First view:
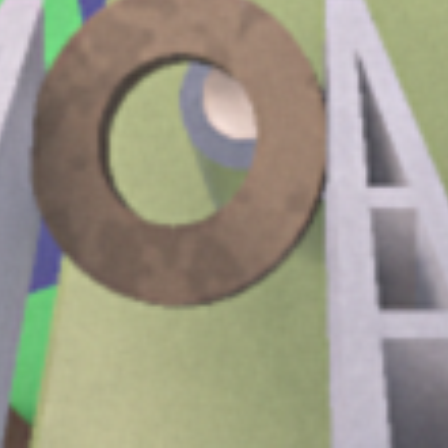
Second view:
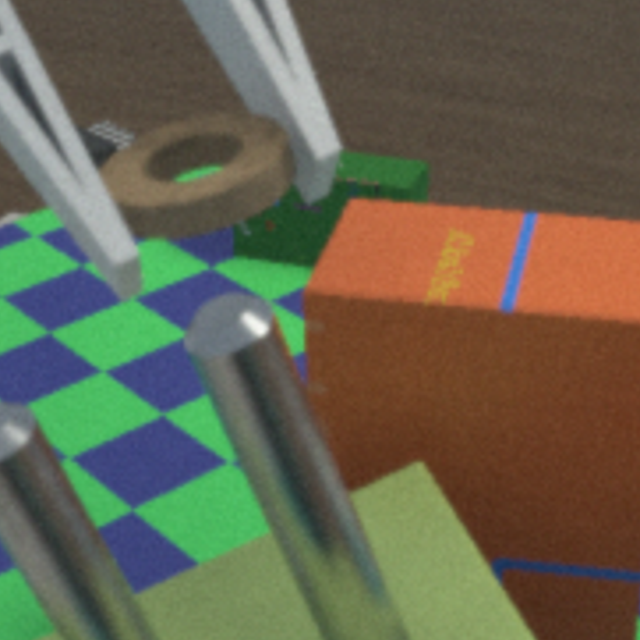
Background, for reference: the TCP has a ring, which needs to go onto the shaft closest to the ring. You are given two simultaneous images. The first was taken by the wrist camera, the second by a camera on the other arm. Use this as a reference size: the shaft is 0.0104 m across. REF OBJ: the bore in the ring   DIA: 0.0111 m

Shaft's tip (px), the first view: x=244, y=94
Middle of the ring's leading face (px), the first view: x=186, y=145
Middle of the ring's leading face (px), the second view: x=202, y=191
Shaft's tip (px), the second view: x=222, y=311
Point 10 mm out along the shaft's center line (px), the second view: x=189, y=235
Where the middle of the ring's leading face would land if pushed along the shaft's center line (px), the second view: x=237, y=276
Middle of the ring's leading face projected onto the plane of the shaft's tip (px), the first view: x=193, y=164

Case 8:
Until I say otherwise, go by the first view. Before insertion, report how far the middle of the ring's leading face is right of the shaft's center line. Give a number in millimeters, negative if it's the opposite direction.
-3.9

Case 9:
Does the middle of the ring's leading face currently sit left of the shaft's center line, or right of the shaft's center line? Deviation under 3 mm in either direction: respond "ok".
Left

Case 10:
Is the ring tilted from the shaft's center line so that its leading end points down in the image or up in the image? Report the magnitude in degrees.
0°

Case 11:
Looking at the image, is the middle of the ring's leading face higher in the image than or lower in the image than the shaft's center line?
Lower

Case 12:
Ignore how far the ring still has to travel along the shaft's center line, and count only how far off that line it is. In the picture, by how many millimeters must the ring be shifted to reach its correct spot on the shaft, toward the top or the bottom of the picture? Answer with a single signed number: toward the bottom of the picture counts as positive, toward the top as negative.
-5.1 mm

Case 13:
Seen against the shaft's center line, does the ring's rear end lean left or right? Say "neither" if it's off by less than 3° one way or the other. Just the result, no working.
Left

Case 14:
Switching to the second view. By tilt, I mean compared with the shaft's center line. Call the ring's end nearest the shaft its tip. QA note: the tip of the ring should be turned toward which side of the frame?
Right

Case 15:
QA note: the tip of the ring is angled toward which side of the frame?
Left

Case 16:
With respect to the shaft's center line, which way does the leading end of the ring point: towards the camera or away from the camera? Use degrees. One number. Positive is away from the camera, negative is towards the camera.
-1
